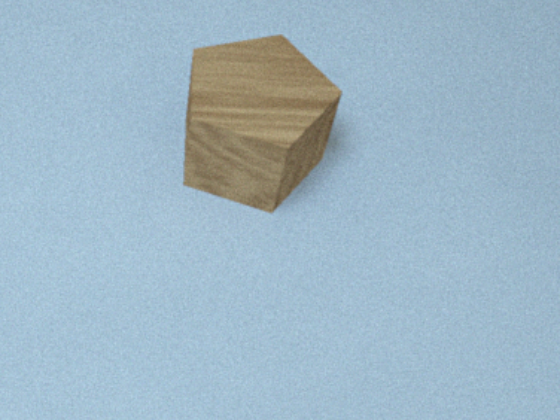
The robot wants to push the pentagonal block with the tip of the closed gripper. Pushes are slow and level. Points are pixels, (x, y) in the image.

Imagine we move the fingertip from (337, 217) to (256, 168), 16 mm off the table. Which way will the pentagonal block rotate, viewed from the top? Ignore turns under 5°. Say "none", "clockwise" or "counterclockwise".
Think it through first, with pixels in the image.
In the image, it goes mostly left.
The center of mass is at (252, 121). Projected to the push's height, it's at (251, 126).
The push's line passes below the center of mass.
Pushing left, below the center of mass, turns it clockwise.
Answer: clockwise
